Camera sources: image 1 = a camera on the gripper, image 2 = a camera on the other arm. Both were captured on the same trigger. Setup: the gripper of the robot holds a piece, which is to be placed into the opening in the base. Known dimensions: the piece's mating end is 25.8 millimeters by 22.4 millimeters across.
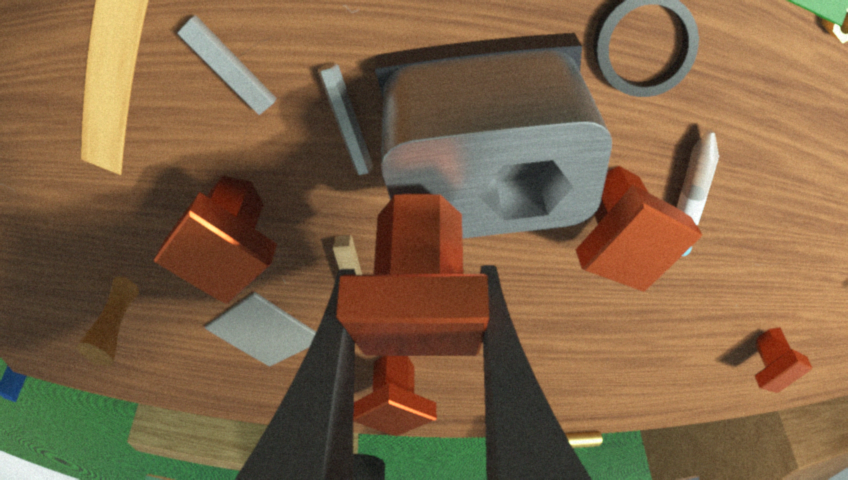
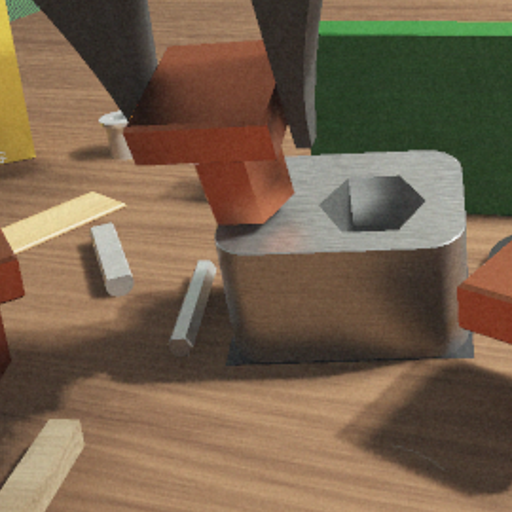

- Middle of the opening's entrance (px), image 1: [527, 192]
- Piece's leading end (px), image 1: [419, 214]
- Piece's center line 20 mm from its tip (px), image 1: [418, 275]
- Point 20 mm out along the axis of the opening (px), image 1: [539, 244]
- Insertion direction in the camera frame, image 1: [-0.04, -0.81, 0.59]
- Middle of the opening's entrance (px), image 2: [372, 202]
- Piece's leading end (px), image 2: [249, 195]
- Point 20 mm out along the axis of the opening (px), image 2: [366, 141]
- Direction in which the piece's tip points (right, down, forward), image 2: [0.14, 0.79, 0.59]
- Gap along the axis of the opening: 4.1 mm
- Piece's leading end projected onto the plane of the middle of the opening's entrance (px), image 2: [251, 207]
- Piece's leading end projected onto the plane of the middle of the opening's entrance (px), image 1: [419, 204]

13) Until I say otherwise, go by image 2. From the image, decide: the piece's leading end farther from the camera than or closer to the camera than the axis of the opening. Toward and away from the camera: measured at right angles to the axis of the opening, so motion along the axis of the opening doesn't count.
Farther

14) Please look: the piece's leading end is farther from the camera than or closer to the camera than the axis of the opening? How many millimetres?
6.3 mm farther

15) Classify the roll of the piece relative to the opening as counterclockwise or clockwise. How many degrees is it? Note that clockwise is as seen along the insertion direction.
5° clockwise

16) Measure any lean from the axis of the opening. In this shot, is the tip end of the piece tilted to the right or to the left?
It's tilted to the right.

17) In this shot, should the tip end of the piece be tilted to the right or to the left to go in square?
It should be tilted to the left.

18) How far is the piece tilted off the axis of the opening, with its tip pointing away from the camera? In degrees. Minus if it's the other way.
+7

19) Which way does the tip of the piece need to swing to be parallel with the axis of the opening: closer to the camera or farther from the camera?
Closer

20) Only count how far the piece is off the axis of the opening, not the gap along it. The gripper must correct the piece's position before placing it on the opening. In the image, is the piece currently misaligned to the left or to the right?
To the left

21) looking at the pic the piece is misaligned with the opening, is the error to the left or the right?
to the left

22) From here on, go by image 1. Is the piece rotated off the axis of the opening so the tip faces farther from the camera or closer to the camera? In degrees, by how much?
8° closer

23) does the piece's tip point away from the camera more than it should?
no
